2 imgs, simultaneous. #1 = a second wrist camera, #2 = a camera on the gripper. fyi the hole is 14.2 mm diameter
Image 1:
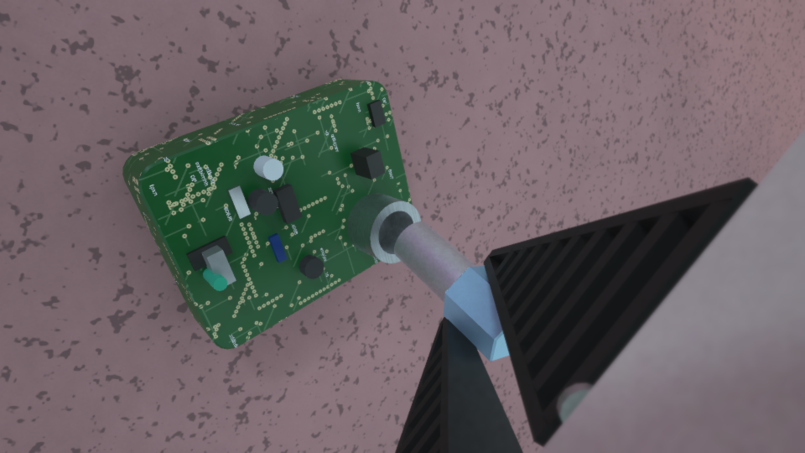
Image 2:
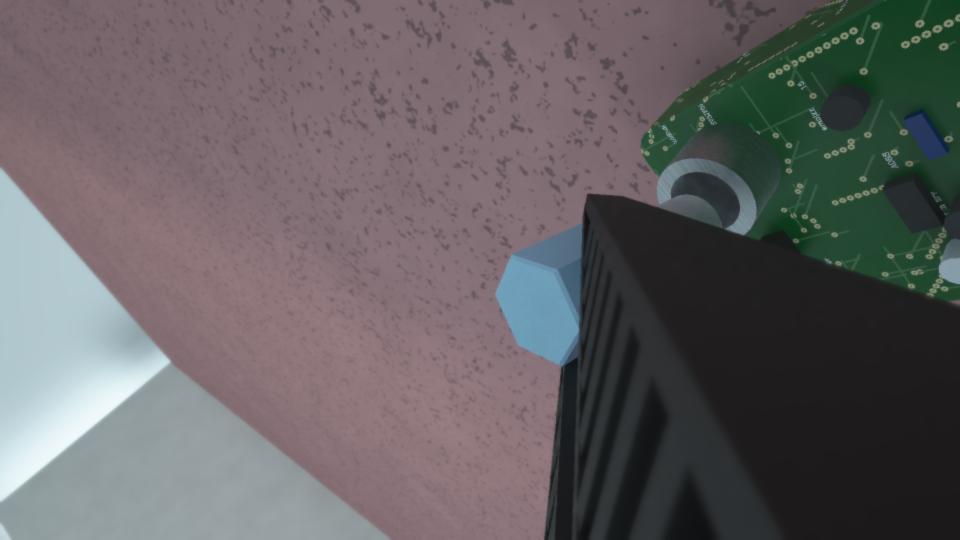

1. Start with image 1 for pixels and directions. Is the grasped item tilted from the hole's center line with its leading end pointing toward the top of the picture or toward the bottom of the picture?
Up
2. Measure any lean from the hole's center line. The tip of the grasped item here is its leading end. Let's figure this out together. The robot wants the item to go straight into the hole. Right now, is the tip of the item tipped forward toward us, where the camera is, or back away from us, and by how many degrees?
Forward toward us, 11 degrees.
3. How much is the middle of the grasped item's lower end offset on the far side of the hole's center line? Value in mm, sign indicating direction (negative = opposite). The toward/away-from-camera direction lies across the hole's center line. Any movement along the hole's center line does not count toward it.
-1
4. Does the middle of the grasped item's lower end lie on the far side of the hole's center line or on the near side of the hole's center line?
Near side
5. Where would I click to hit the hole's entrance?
(396, 232)
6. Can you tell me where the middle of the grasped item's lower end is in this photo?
(411, 240)
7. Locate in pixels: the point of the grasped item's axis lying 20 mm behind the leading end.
(455, 280)
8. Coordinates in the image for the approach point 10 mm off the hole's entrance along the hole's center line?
(416, 241)
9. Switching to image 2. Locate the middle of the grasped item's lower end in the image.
(690, 228)
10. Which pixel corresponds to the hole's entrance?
(704, 202)
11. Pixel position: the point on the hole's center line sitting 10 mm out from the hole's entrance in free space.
(682, 231)
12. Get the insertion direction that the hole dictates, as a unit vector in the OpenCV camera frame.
[0.60, -0.63, 0.49]
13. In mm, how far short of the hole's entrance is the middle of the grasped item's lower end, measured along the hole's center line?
9 mm
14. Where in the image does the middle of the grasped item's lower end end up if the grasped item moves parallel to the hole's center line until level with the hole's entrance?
(709, 202)
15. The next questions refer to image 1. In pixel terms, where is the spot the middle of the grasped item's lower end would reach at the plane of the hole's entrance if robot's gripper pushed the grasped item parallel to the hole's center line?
(394, 232)
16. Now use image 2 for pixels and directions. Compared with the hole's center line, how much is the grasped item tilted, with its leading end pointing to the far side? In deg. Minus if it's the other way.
12
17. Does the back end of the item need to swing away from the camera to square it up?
Yes
